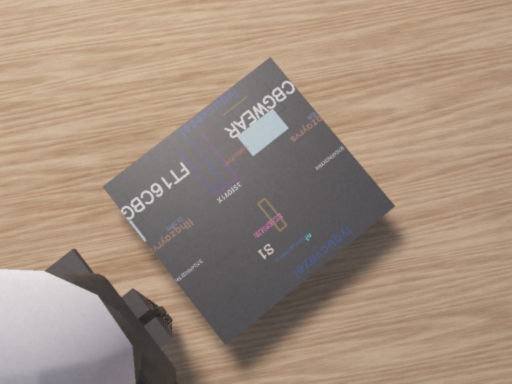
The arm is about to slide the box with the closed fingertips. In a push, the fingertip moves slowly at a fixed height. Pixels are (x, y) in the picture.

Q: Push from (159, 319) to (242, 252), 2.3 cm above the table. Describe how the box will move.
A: It slides, and turns counterclockwise by about 10° (seen from above).
